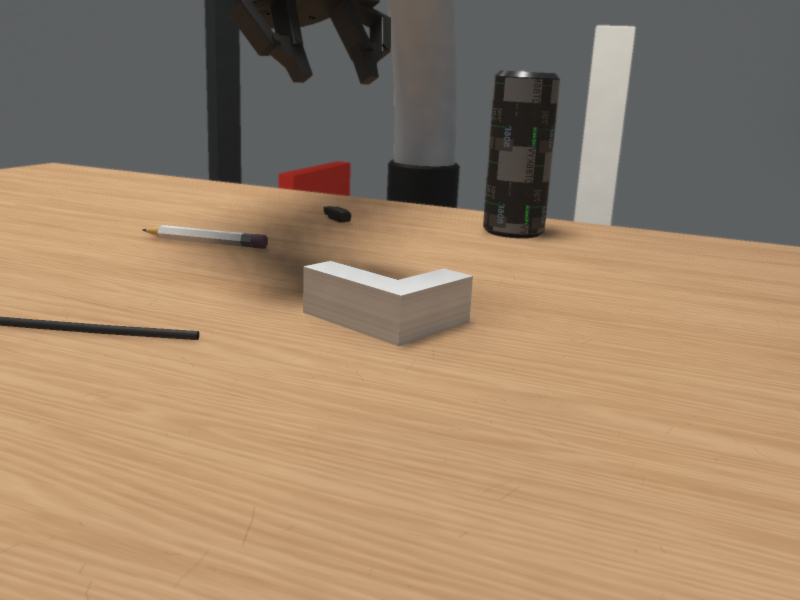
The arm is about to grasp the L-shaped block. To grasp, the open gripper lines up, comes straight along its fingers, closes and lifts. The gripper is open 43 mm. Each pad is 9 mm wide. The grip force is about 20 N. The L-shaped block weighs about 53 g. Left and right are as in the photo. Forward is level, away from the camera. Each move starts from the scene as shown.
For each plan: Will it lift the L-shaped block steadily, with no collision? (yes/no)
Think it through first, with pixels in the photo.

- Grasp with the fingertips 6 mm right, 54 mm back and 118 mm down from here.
Open fingertips: (306, 313) and (364, 298)
Their height above the table: 6 mm
Way in: clear.
The fingers overlap it by 26 mm from their tips.
Width at the pads: 21 mm
Once gripped, the pads press on it about 5° from head-on.
Weight: about 53 g
Center of mass: (387, 301)
The pads can hold that.
Answer: yes

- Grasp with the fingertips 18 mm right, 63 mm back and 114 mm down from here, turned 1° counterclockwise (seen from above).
Open fingertips: (326, 313) and (384, 298)
Their height above the table: 10 mm
Way in: clear.
The fingers overlap it by 22 mm from their tips.
Width at the pads: 19 mm
Once gripped, the pads press on it head-on.
Weight: about 53 g
Center of mass: (387, 301)
The pads can hold that.
Answer: yes

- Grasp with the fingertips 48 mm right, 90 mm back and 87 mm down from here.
Open fingertips: (387, 279) and (446, 265)
Their height above the table: 37 mm
Way in: clear.
Between the pads: nothing. They close 17 mm to the side of it.
Answer: no

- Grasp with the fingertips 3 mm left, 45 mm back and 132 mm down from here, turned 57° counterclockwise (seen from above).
Open fingertips: (316, 312) and (327, 336)
Their height above the table: -7 mm
Way in: a finger hits the table at (311, 329).
Answer: no

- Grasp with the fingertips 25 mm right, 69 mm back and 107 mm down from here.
Open fingertips: (340, 302) and (398, 288)
Their height above the table: 18 mm
Way in: clear.
The fingers overlap it by 13 mm from their tips.
Width at the pads: 20 mm
Once gripped, the pads press on it head-on.
Weight: about 53 g
Center of mass: (387, 301)
The pads can hold that.
Answer: yes

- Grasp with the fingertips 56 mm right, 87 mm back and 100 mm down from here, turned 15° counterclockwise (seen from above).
Open fingertips: (412, 305) and (450, 285)
Their height above the table: 25 mm
Way in: a finger hits the L-shaped block at (446, 278).
Answer: no
